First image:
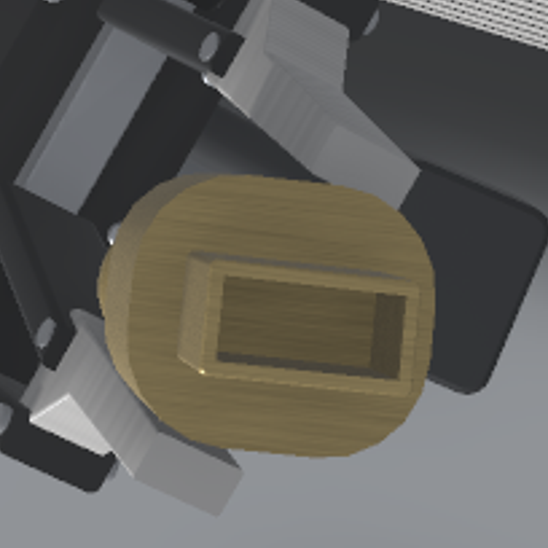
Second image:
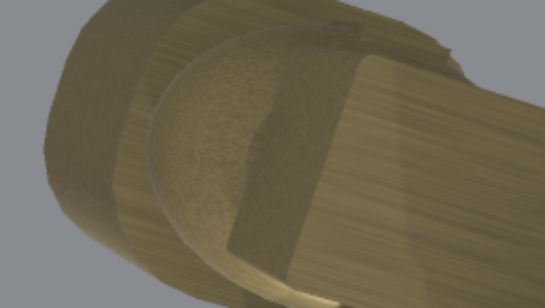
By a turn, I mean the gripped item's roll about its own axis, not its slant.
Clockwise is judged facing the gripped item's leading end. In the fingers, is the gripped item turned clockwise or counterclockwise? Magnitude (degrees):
22° counterclockwise
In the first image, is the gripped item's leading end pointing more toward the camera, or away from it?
toward
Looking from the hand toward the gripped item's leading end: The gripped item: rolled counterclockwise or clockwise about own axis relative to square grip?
clockwise
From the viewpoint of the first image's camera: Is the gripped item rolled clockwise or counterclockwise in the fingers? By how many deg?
22° counterclockwise
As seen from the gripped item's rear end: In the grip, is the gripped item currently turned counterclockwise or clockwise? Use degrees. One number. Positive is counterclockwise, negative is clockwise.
-22
